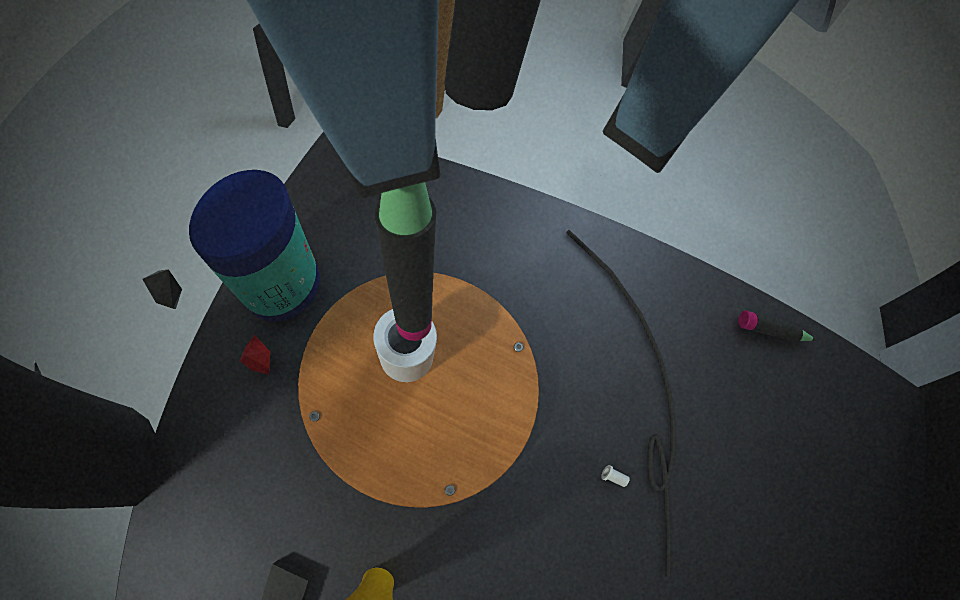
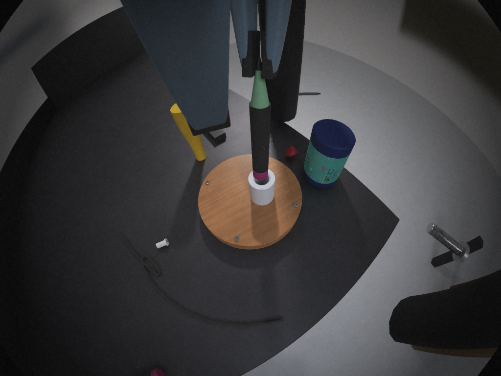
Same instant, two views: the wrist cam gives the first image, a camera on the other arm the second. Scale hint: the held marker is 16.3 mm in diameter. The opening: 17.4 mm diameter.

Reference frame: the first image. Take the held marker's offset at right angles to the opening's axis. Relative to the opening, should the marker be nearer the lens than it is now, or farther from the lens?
Nearer
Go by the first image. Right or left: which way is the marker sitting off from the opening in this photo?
right
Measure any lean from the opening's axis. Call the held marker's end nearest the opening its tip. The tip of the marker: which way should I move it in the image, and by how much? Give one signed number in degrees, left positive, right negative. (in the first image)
2.1°
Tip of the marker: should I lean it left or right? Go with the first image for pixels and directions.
Left.
